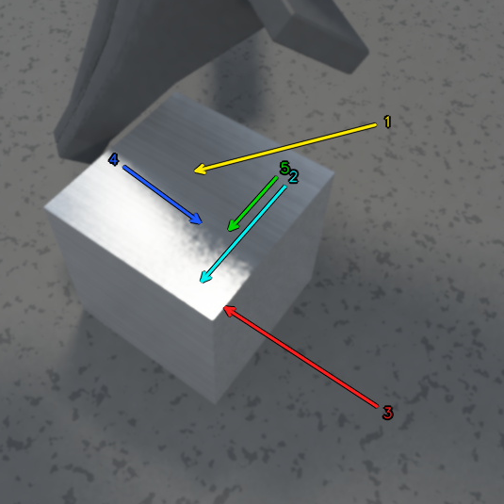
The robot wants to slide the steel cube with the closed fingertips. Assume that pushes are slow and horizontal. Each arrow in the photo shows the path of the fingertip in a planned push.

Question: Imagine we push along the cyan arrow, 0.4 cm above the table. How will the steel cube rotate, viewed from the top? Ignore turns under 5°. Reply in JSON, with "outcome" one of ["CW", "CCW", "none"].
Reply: {"outcome": "none"}
